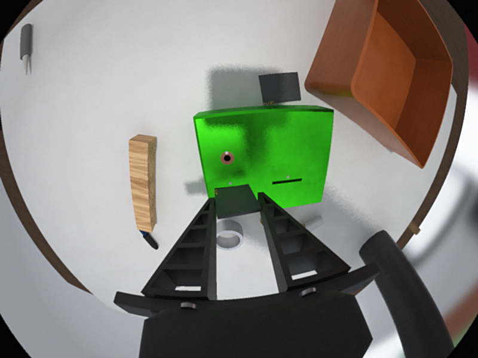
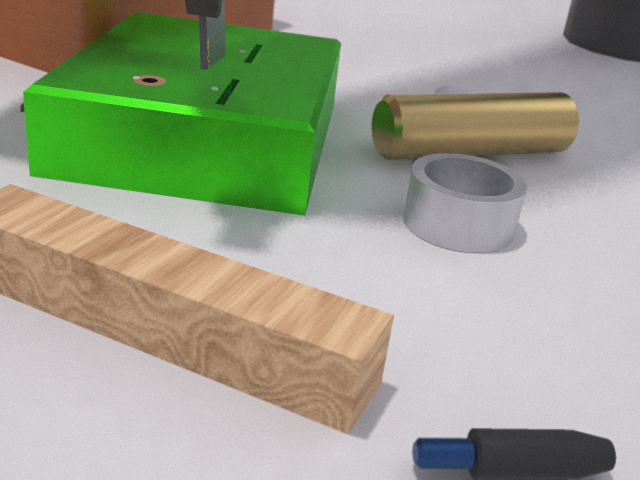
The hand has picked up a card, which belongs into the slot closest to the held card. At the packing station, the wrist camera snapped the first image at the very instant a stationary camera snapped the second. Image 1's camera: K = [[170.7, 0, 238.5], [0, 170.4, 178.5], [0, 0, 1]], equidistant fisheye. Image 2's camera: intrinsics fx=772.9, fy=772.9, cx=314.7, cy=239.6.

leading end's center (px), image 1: [231, 187]
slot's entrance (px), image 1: [230, 187]
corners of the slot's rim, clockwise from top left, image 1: [214, 188], [247, 184], [247, 187], [214, 191]
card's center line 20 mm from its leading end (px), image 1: [236, 202]
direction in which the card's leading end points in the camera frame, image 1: [-0.18, -0.39, 0.91]
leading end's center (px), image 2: [213, 62]
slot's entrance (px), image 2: [228, 91]
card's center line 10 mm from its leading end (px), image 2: [212, 27]
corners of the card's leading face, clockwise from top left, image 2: [200, 69], [218, 55], [225, 56], [208, 69]
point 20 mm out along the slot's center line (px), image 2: [231, 23]
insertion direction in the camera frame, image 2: [-0.11, 0.87, 0.48]
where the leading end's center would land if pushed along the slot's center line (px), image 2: [212, 88]
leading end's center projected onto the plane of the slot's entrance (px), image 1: [231, 182]
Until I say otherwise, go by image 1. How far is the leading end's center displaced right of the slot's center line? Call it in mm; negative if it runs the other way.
+0.4
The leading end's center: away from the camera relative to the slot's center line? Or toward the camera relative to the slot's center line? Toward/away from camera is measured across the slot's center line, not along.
toward
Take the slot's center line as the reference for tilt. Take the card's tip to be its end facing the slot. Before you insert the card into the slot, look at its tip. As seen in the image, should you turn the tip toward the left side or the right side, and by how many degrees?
The right side, 6 degrees
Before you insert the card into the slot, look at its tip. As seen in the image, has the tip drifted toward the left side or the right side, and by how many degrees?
The left side, 6 degrees
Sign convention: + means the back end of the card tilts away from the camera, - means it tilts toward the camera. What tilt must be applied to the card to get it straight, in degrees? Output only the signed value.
+6
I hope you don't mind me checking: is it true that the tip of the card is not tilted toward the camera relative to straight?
Yes
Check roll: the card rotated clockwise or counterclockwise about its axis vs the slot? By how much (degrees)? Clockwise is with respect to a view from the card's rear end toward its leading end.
0 degrees
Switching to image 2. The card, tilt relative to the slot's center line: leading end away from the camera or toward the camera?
toward
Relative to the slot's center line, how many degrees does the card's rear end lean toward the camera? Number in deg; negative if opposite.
-7
